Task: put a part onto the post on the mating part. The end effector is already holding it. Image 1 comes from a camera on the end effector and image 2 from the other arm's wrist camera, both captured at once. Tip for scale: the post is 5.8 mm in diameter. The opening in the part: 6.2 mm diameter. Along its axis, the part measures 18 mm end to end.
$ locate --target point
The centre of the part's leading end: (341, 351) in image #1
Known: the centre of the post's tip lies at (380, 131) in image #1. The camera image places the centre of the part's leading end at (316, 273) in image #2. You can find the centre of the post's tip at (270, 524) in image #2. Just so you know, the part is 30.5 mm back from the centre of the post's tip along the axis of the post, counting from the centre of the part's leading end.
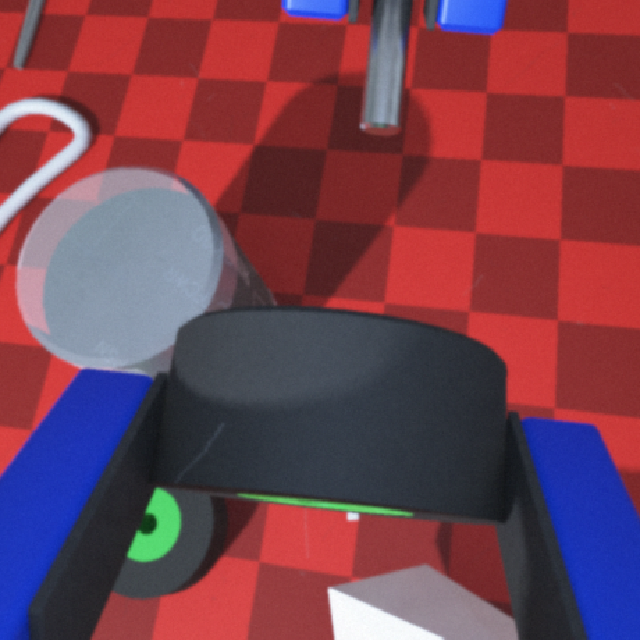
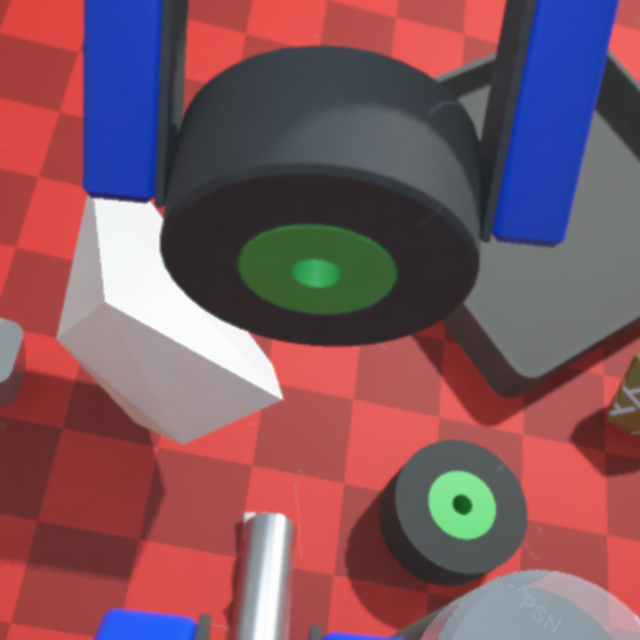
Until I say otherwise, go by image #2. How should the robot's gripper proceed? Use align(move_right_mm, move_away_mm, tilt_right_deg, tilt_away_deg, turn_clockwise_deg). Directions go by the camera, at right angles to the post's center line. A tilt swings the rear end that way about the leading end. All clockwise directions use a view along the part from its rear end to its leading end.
align(-2.6, 11.0, 0, 17, 0)
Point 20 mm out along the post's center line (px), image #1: (366, 272)
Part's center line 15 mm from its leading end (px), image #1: (327, 479)
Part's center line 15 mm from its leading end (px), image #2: (325, 178)
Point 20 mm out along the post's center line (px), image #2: (284, 391)
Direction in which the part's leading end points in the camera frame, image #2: [-0.10, 0.90, -0.42]
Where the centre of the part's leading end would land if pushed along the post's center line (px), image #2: (300, 467)
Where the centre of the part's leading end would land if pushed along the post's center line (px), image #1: (365, 110)
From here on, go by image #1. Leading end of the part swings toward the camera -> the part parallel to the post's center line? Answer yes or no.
Yes
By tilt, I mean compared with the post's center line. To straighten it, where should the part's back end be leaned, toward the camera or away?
It should be leaned away from the camera.
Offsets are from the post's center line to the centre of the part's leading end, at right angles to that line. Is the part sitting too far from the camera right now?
No
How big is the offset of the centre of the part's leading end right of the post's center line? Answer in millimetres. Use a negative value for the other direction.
-2.3
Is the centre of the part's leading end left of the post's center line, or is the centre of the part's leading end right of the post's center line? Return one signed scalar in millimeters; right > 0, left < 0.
-2.3
